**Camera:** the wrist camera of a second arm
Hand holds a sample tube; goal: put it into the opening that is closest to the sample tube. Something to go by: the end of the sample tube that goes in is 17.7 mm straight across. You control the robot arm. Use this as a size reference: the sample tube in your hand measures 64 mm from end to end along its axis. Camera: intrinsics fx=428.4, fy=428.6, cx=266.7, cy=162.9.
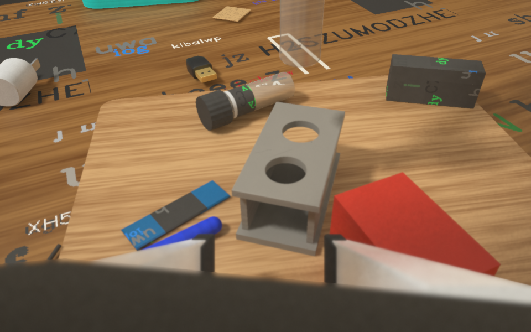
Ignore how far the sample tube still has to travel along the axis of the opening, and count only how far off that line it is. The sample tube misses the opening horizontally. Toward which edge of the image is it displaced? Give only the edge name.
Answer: left
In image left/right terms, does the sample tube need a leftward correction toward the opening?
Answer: No
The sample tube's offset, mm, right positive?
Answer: -1.6 mm
